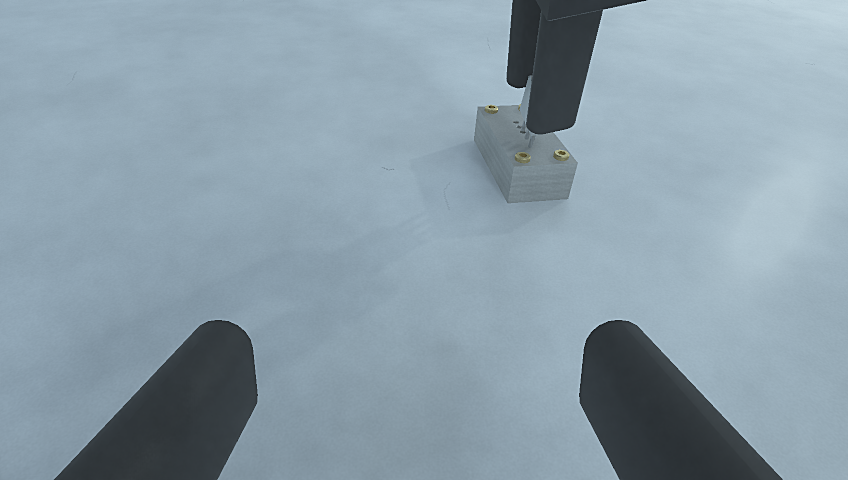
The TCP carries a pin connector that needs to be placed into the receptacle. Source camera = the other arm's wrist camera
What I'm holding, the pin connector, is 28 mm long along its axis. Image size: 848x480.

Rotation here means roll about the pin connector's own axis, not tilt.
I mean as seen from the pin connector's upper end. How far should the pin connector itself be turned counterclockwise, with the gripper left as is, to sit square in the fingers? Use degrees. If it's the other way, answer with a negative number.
1
